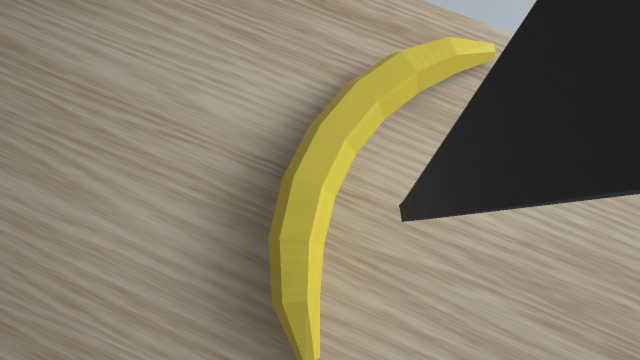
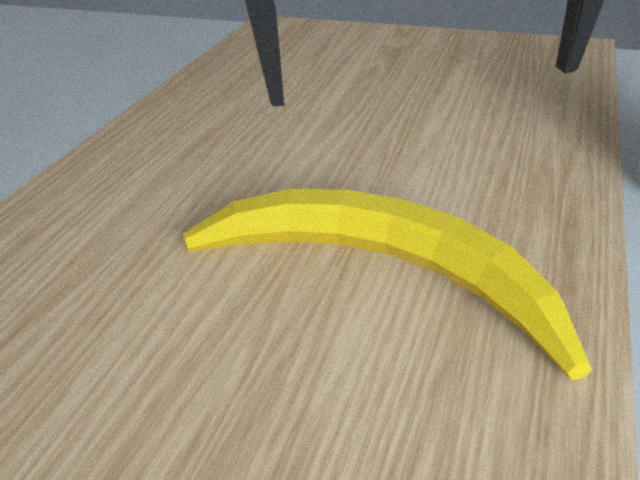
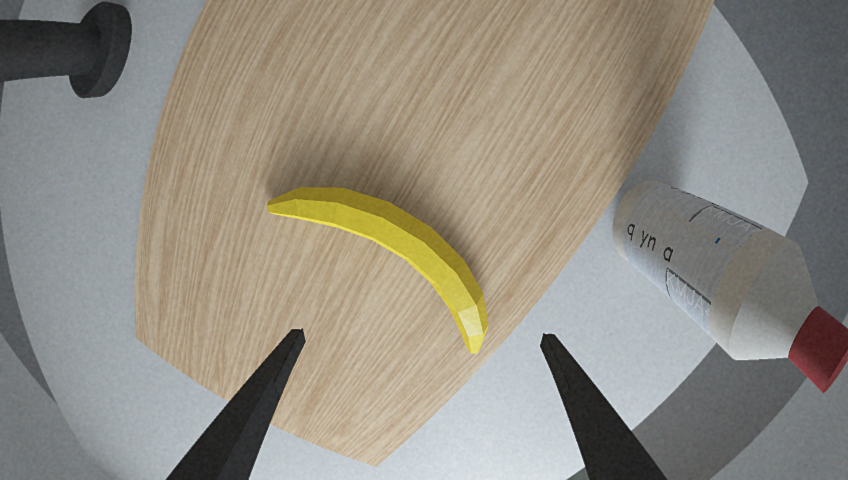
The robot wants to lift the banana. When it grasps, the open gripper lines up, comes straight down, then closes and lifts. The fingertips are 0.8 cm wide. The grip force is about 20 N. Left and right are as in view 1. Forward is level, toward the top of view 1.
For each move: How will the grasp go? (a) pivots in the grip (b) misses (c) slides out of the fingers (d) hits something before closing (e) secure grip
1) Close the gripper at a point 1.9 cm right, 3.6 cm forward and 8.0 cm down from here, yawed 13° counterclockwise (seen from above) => e
